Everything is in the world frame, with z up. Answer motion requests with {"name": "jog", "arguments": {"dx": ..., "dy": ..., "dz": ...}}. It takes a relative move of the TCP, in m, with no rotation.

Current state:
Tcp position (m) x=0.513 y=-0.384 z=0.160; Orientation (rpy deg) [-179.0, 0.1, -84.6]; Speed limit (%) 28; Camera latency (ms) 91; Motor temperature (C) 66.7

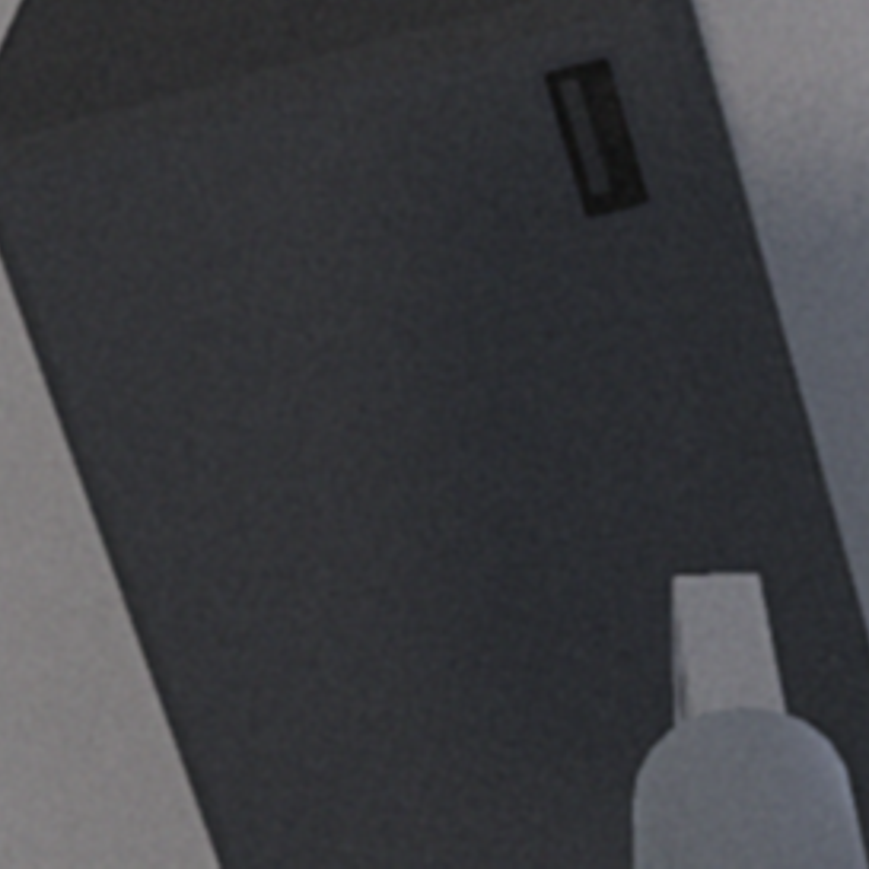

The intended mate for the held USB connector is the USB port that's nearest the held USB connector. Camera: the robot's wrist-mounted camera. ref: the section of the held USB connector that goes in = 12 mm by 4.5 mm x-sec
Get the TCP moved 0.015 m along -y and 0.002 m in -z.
{"name": "jog", "arguments": {"dx": 0.000, "dy": -0.015, "dz": -0.002}}

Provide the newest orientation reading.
[-179.0, 0.1, -84.6]
